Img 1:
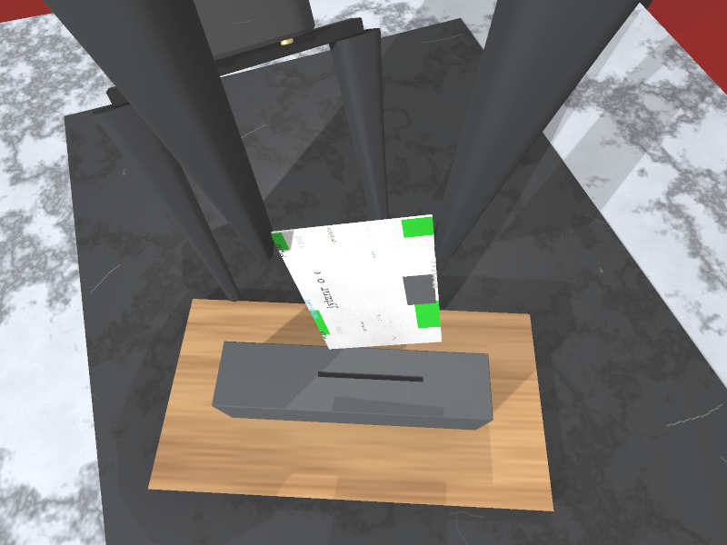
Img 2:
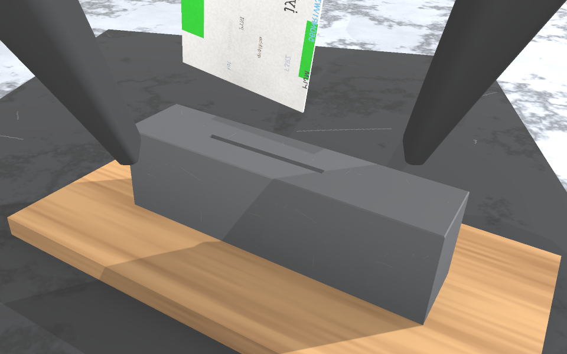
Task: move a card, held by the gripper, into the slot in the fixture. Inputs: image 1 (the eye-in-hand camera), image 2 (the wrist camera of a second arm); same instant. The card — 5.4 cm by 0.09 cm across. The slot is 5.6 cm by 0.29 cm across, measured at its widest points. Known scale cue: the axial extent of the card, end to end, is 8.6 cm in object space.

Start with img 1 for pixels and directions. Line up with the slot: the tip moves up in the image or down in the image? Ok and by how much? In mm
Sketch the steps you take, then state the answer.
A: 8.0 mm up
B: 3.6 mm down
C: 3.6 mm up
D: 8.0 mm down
Tip at (384, 344), slot at (370, 376)
Gap along the axis ≈ 30.8 mm
Pushed straight in, it lands at (382, 361)
Its miss has a component of 14.9 px up in the image
Scale that way ≈ 1.86 px/mm
Offset = 14.9 / 1.86 = 8.0 mm
Final answer: D

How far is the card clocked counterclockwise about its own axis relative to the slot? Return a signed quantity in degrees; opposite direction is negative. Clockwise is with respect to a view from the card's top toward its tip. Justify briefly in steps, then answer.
Across its tip, its midline runs from (332, 348) to (438, 341)
Matched to the slot, that would run from (332, 346) to (438, 343)
So it's rolled about 3° counterclockwise
Final answer: +3

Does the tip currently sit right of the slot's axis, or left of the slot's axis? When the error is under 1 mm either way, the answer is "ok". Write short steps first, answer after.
Tip at (384, 344), slot at (370, 376)
Gap along the axis ≈ 30.8 mm
Pushed straight in, it lands at (382, 361)
Its miss has a component of 11.8 px right
Scale that way ≈ 1.87 px/mm
Offset = 11.8 / 1.87 = 6.3 mm
Final answer: right

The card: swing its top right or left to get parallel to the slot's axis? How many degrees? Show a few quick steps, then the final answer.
Tip at (384, 344)
50 mm back along its center line: (367, 285)
If it were straight, that would be at (389, 305)
The difference has a component of 22.3 px left
At about 2.61 px/mm, that's 22.3 / 2.61 = 8.5 mm
Its top leans asin(8.5 / 50) = 10° that way, so its tip points right
Final answer: right, 10 degrees

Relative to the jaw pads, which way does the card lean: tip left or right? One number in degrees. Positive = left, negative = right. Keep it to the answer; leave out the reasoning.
-10

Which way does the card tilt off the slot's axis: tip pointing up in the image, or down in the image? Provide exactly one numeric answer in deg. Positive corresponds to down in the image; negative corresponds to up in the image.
+10

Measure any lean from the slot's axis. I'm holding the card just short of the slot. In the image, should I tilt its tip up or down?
Up
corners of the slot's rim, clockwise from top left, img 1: (318, 371), (423, 376), (423, 381), (317, 376)
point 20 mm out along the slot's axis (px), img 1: (371, 367)
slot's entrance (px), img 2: (263, 152)
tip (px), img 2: (241, 86)
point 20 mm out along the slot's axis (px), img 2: (265, 109)
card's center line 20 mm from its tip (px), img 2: (244, 40)
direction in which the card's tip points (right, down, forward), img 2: [-0.11, 0.71, 0.70]
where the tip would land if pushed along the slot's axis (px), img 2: (241, 156)

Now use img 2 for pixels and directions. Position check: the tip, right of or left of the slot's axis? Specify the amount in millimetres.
left, 9.5 mm

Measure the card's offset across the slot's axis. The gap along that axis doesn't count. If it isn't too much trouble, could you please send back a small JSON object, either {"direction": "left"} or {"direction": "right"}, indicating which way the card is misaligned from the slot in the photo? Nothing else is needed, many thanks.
{"direction": "left"}
